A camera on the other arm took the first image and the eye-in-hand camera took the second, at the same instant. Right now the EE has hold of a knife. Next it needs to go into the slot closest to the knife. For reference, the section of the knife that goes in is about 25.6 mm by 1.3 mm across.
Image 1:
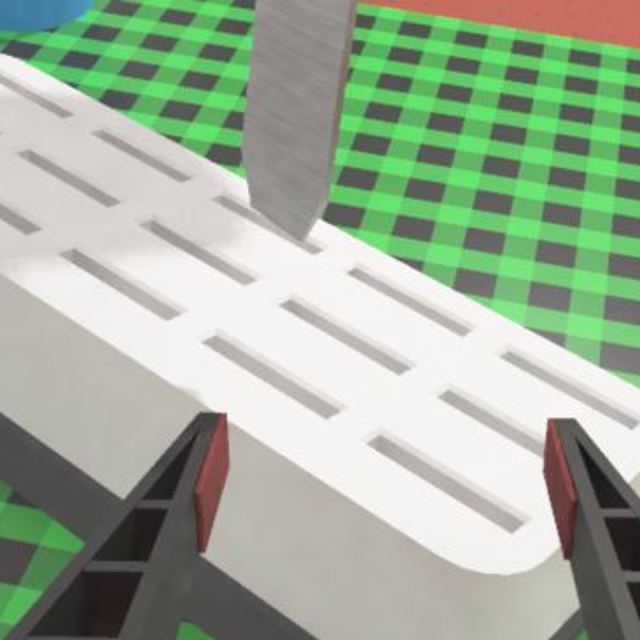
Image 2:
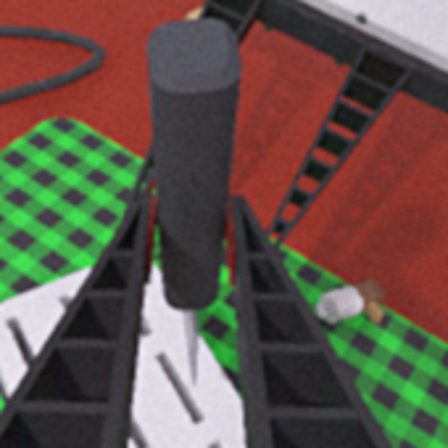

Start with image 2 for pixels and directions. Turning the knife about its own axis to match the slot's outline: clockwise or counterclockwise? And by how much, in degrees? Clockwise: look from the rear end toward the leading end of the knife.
counterclockwise, 22°
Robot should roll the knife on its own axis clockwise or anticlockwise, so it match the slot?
anticlockwise
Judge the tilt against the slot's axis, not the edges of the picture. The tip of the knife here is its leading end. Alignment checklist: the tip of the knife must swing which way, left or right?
left
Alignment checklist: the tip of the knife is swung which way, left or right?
right
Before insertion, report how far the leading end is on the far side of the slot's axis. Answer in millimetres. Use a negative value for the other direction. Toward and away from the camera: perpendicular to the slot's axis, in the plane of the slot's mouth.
-2.2
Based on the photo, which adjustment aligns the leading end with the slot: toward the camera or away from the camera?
away
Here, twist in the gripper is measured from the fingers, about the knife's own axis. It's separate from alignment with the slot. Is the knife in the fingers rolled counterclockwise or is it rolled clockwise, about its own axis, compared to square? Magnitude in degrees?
counterclockwise, 8°
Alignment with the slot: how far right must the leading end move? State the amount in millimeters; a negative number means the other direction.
-1.7
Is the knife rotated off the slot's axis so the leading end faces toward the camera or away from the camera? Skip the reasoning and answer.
away
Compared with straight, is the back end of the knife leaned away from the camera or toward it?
Toward the camera
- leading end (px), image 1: (276, 224)
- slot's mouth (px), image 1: (269, 371)
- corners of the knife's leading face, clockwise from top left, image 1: (251, 207), (254, 206), (304, 242), (300, 242)
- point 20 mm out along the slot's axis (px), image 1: (285, 267)
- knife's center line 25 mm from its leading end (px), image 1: (297, 56)
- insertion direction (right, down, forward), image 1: [-0.17, 0.76, 0.63]
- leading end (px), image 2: (188, 353)
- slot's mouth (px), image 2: (179, 385)
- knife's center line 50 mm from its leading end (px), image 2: (189, 281)
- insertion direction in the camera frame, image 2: [-0.04, 0.60, 0.80]
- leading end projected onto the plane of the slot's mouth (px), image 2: (184, 392)
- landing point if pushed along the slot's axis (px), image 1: (256, 364)
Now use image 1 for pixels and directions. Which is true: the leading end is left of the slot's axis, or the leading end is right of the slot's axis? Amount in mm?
left, 2.3 mm
